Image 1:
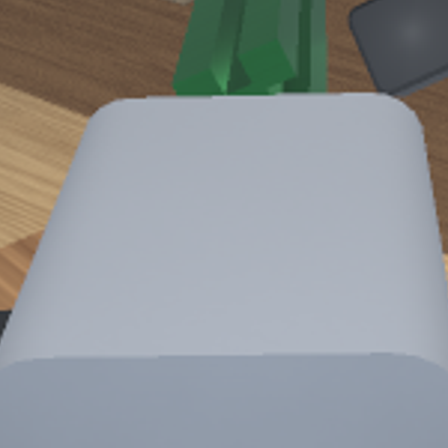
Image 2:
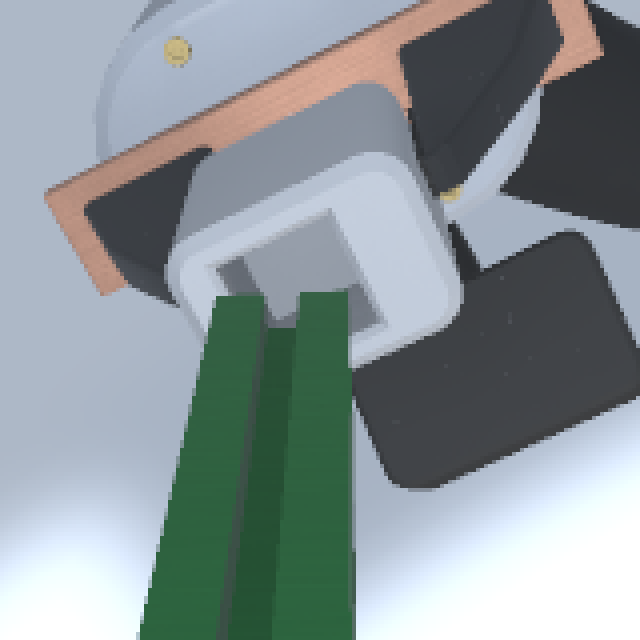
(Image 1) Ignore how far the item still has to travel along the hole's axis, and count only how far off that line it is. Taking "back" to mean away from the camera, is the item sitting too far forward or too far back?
too far back

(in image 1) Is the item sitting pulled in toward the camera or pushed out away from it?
Pushed out away from the camera, 2.3 mm.
